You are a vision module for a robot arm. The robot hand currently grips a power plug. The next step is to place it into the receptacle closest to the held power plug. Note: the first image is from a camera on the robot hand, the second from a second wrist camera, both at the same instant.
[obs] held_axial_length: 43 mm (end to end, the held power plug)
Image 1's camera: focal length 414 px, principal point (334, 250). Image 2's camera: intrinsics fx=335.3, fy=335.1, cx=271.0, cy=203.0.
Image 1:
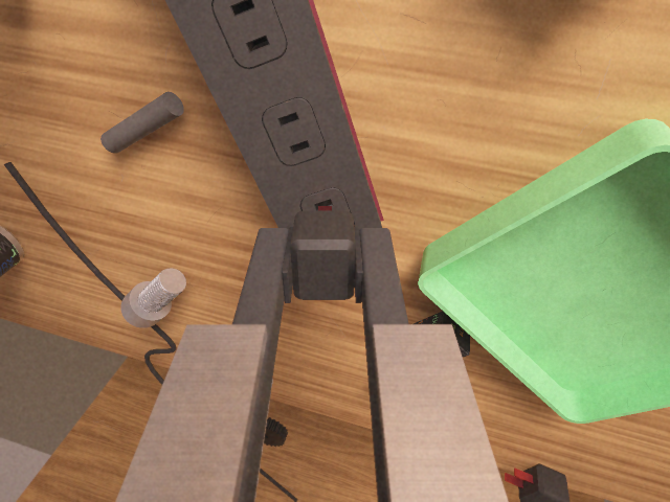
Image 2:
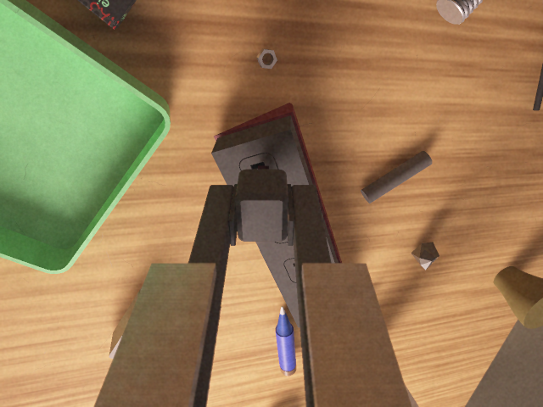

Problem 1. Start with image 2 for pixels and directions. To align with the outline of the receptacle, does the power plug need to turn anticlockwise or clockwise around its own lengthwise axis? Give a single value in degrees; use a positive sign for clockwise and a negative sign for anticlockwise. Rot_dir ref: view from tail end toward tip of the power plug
-19
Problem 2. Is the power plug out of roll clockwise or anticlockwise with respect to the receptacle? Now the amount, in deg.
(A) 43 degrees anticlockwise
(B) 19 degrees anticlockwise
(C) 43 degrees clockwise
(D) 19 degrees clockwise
D
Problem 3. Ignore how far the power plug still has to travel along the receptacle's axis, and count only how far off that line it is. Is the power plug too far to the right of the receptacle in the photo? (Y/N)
Y
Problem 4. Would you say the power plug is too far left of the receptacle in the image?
No
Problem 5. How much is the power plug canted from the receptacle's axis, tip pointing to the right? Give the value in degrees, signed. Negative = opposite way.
-3
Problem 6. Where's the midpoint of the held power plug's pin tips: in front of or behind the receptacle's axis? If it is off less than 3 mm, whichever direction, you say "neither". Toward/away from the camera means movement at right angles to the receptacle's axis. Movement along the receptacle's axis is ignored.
neither
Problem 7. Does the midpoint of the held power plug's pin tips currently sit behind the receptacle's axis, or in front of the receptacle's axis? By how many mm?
1 mm in front
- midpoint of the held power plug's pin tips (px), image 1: (325, 218)
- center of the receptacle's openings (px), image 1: (328, 215)
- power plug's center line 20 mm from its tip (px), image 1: (324, 242)
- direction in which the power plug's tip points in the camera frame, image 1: [0.00, -0.58, 0.82]
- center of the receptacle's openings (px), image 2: (261, 174)
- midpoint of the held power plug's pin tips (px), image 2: (263, 175)
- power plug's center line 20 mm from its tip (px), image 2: (262, 194)
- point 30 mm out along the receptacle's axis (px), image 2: (257, 204)
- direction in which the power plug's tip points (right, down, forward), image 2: [0.00, -0.58, 0.82]
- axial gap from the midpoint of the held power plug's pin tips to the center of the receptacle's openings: 2 mm
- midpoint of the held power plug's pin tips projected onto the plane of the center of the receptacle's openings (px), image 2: (263, 174)
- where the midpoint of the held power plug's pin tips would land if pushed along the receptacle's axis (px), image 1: (325, 216)
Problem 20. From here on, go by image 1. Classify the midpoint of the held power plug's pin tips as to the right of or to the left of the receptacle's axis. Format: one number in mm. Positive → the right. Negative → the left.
-1
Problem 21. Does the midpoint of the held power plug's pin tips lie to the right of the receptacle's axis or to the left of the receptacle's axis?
left
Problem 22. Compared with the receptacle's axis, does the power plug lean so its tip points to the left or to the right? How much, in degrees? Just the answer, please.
3 degrees right
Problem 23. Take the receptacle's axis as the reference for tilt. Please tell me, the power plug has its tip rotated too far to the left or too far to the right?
Too far to the right.
